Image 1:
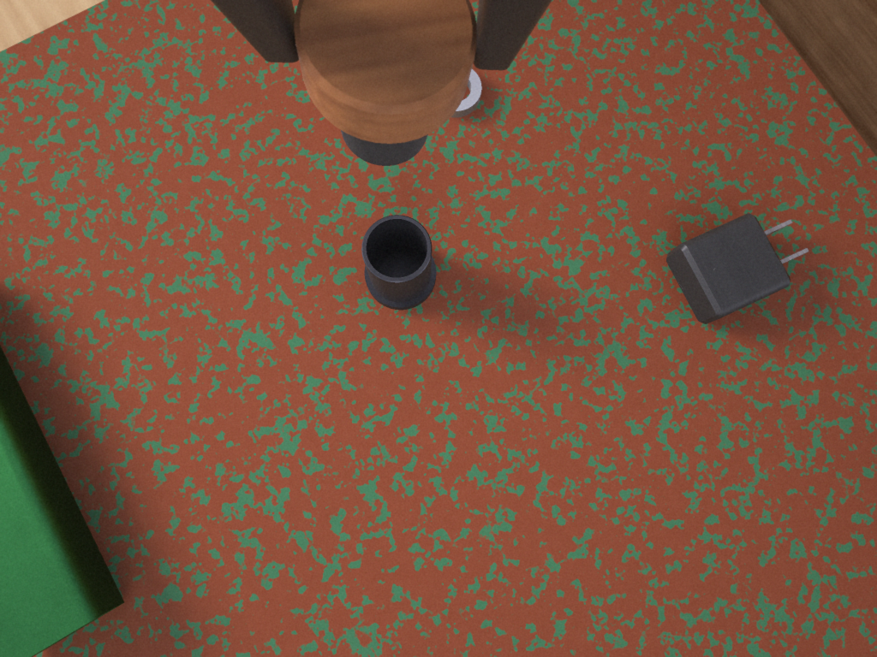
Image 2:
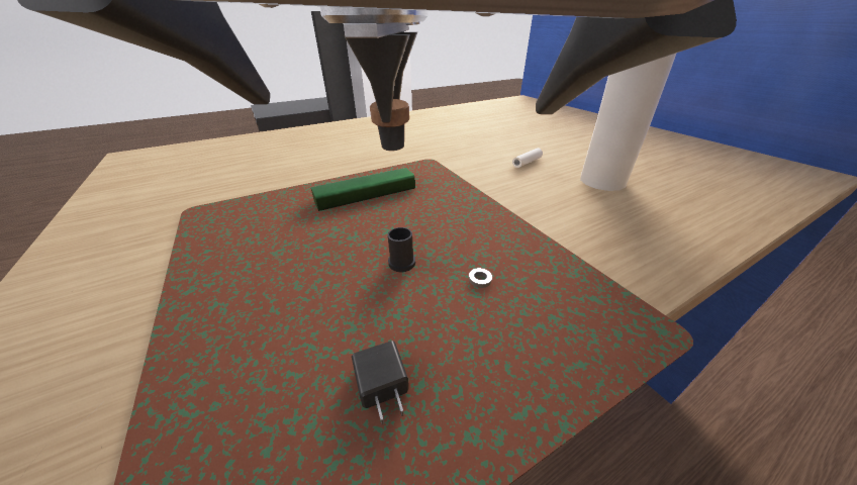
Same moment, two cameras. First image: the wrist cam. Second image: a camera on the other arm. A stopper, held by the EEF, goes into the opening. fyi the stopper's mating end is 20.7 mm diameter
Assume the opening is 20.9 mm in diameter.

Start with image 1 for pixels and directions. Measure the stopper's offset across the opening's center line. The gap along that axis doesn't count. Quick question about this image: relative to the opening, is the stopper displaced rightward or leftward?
It's displaced rightward.
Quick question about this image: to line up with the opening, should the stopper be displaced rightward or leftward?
It should be displaced leftward.
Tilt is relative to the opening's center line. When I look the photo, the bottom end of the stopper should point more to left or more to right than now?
right
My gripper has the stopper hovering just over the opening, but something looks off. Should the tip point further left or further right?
Further right.
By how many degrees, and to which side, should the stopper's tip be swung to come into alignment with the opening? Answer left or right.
4 degrees, right
